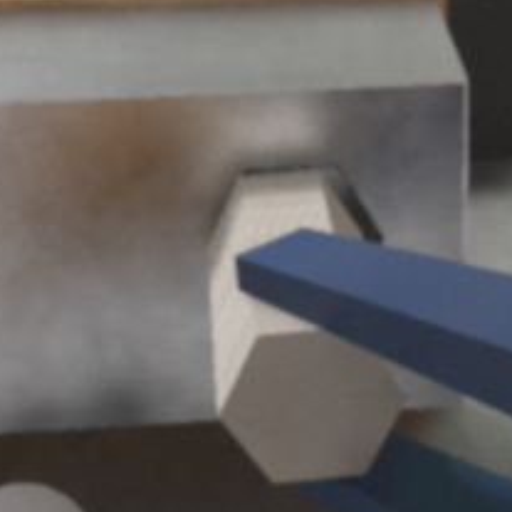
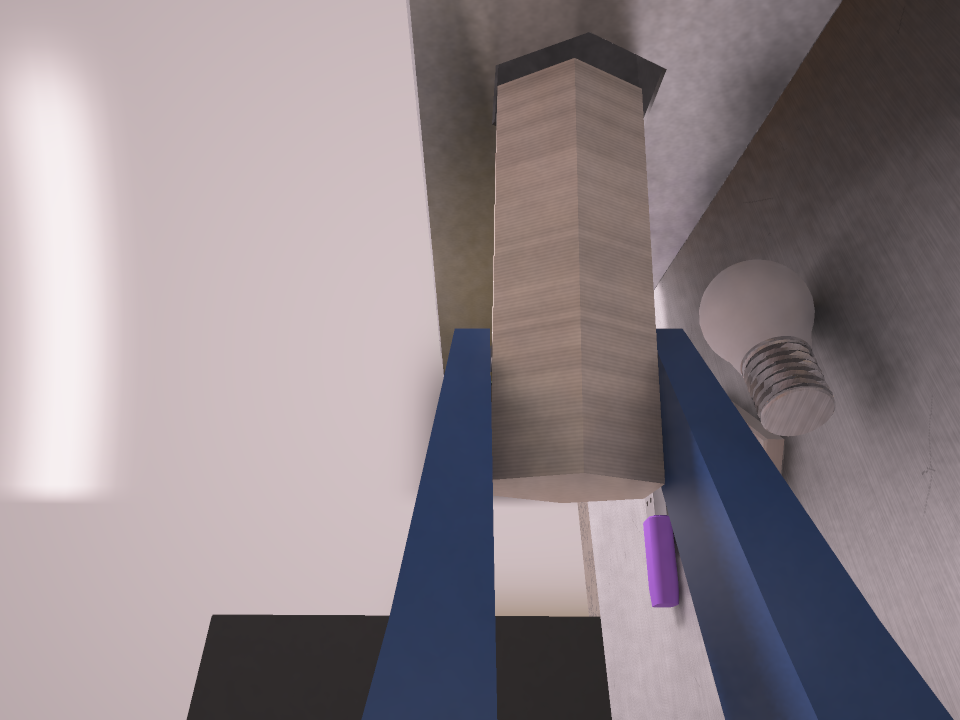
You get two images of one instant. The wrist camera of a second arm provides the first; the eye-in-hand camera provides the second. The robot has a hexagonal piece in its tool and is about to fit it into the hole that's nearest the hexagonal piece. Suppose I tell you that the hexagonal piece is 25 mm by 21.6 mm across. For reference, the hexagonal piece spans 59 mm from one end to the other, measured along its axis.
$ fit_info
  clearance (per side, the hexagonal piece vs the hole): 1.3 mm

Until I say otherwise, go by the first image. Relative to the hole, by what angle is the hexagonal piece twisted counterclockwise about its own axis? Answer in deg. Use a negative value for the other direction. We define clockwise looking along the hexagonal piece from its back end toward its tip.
1.5
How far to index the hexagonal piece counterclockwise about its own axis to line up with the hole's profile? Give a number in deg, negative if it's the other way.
-1.5
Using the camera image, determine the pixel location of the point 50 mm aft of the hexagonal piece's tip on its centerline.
(307, 376)
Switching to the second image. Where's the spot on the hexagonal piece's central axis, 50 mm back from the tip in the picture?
(570, 422)
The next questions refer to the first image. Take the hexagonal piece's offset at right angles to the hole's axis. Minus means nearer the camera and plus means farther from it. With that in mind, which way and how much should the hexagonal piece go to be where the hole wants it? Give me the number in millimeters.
+1.2 mm
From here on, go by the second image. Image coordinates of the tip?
(565, 114)
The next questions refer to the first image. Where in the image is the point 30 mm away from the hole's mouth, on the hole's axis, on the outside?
(303, 321)
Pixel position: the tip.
(284, 239)
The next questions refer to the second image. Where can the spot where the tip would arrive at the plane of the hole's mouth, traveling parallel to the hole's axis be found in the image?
(565, 105)
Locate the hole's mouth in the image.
(574, 98)
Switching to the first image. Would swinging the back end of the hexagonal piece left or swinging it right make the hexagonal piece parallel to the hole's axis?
left
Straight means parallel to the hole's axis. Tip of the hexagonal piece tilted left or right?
Left
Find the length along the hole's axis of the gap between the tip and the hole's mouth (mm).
1.5 mm
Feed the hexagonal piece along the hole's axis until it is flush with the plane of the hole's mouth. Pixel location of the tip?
(284, 236)
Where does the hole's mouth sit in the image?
(296, 242)
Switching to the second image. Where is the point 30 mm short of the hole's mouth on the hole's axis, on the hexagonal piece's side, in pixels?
(580, 276)
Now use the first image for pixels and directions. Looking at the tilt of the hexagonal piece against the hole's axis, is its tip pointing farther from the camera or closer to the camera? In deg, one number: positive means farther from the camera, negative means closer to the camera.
1.0
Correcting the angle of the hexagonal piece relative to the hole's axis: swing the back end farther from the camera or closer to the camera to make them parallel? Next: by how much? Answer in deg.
farther, 1.0 degrees
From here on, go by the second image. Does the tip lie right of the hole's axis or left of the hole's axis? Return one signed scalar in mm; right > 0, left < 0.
-1.5
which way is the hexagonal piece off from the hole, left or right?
left
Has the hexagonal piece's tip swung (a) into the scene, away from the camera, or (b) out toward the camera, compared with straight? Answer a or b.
a
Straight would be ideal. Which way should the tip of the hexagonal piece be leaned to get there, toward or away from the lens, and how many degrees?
Toward the lens, 2.1°
